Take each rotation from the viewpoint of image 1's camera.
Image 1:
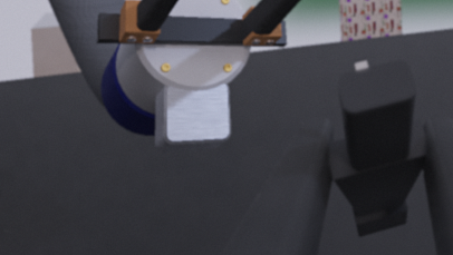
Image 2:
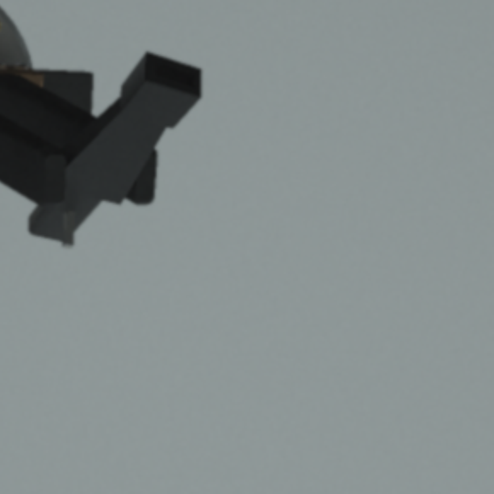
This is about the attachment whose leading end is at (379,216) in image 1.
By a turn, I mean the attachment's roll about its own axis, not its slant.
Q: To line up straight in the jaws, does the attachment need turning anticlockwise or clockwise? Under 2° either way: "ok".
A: Clockwise
